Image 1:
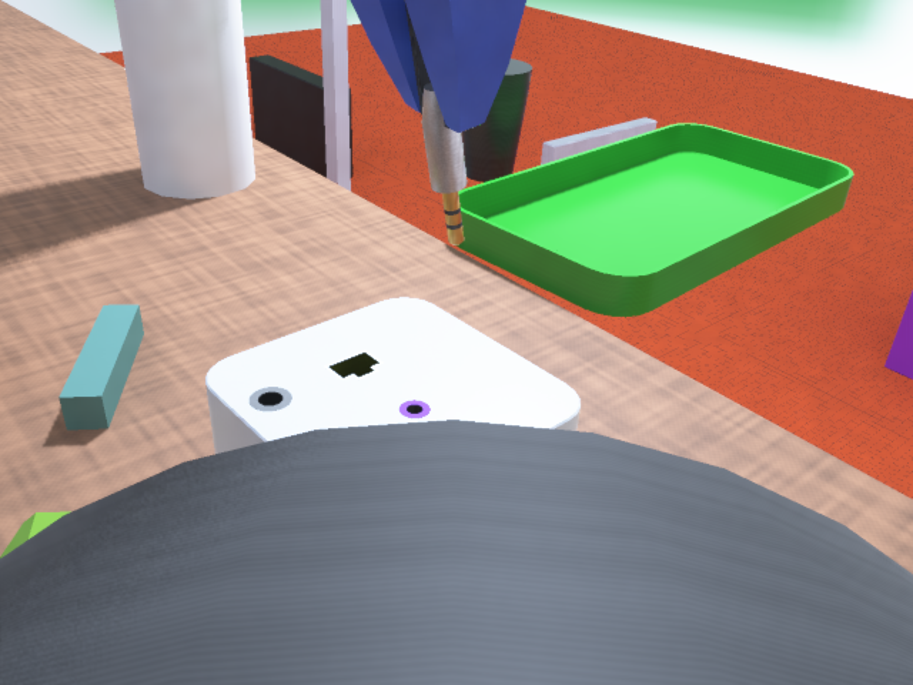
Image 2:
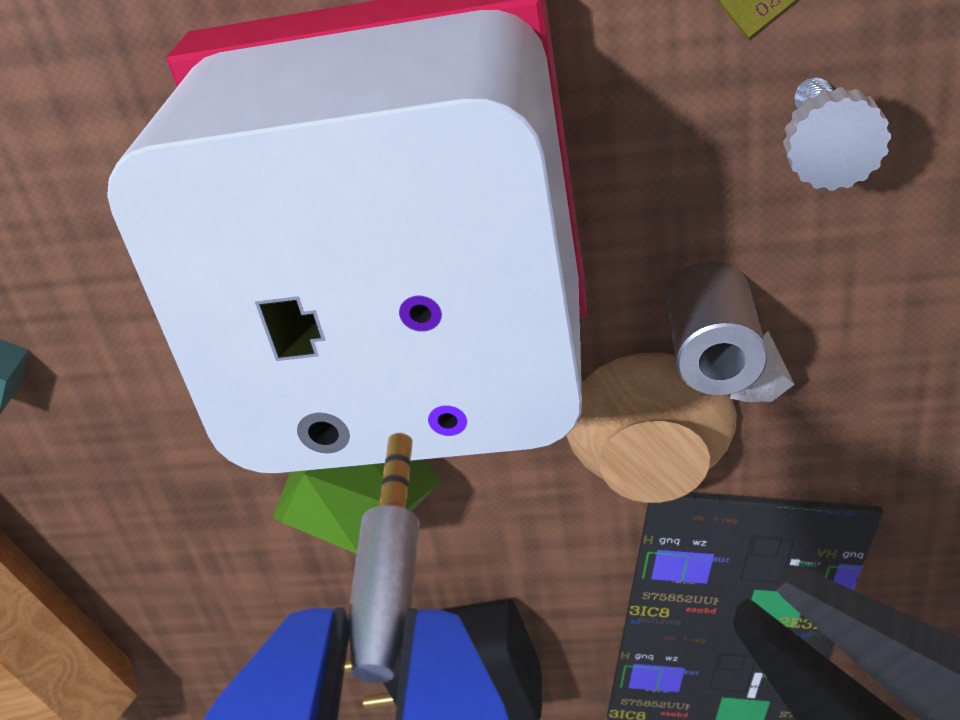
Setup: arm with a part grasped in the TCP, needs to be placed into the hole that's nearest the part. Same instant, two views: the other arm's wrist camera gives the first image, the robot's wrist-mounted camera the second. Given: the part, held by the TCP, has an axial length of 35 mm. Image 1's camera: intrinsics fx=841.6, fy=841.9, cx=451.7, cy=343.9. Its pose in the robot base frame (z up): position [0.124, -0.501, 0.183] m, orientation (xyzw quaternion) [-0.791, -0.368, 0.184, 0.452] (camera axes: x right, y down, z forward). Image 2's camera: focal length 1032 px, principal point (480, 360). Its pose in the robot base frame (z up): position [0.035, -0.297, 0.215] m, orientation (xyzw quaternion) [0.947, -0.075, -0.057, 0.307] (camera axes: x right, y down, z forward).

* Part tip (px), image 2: (400, 437)
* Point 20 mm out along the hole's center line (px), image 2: (407, 381)
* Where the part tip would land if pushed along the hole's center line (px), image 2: (431, 274)
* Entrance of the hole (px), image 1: (414, 409)

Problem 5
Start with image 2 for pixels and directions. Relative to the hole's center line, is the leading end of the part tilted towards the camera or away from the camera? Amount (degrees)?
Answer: 11° towards

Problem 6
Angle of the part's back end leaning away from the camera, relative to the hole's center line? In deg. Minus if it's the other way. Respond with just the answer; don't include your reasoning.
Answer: 11
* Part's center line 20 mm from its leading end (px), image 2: (385, 561)
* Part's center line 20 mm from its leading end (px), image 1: (445, 158)
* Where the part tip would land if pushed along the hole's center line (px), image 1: (448, 404)
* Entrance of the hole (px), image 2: (420, 313)

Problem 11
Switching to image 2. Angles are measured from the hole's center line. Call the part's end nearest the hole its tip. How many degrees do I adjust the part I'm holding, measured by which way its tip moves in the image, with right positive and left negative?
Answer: 3°

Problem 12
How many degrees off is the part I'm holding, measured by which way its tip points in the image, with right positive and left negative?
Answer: -3°

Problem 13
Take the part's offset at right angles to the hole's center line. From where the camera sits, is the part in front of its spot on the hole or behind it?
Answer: in front
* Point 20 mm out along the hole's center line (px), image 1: (416, 338)
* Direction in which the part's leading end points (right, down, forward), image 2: [0.04, -0.74, 0.68]
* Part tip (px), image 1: (456, 242)
